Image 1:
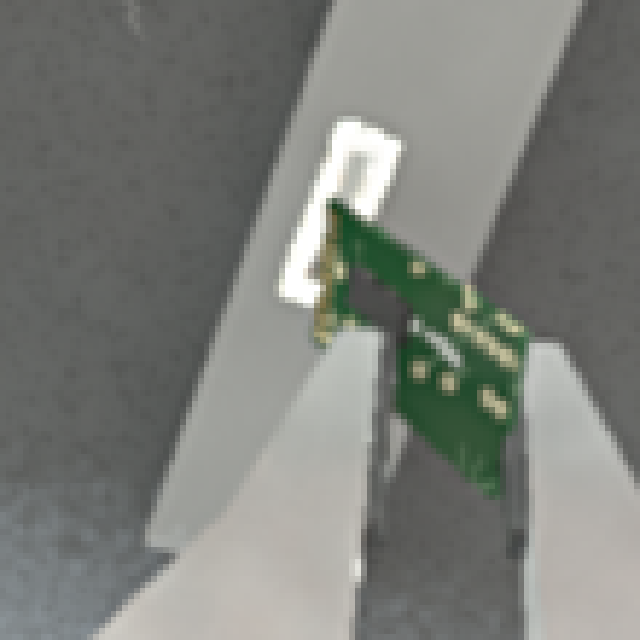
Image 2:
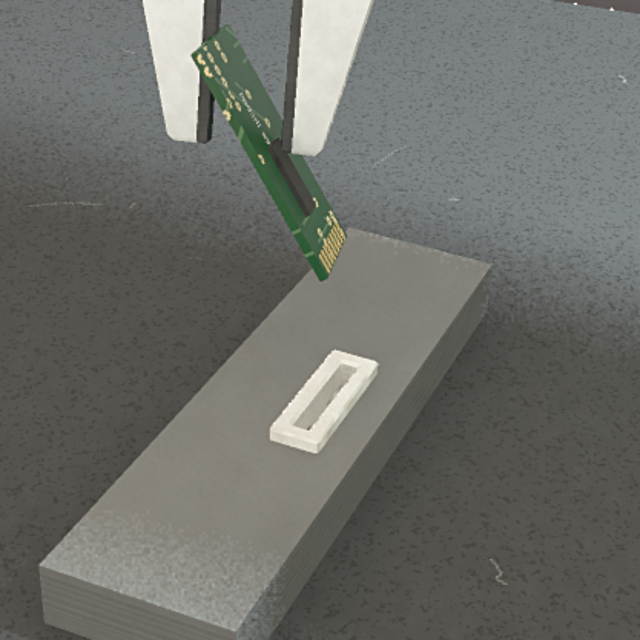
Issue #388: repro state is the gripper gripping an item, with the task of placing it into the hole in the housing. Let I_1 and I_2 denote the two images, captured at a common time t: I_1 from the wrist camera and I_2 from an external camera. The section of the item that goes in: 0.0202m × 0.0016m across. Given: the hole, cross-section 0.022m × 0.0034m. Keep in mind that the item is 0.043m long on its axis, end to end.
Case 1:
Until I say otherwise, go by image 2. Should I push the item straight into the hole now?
Not yet. Swing the item's back end 31° right and 14° towards the camera, pivoting on its tip. Roll it 16° clockwise, as seen from its back end. Shift the item 1.0 mm towards the camera. Then guide it straight in.
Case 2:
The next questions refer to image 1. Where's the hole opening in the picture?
(337, 219)
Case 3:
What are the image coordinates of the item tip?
(322, 268)
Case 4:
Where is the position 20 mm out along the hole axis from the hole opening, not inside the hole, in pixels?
(329, 247)
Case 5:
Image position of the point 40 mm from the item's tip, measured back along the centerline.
(495, 406)
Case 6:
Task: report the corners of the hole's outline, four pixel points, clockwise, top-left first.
(351, 148), (373, 156), (323, 289), (303, 281)
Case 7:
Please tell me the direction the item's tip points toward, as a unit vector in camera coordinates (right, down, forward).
[-0.53, -0.41, 0.74]
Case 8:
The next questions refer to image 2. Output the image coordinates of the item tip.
(334, 258)
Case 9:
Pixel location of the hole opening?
(325, 393)
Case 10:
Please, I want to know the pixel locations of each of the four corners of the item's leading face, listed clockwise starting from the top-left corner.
(339, 239), (347, 236), (328, 278), (320, 282)
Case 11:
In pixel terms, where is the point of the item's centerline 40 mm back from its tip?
(219, 55)
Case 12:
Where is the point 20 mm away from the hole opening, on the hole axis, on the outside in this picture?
(330, 302)
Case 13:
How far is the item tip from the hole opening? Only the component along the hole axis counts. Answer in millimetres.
28.6 mm
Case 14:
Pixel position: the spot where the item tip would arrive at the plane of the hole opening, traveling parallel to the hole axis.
(328, 390)
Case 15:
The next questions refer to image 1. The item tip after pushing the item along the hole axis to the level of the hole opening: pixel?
(335, 226)
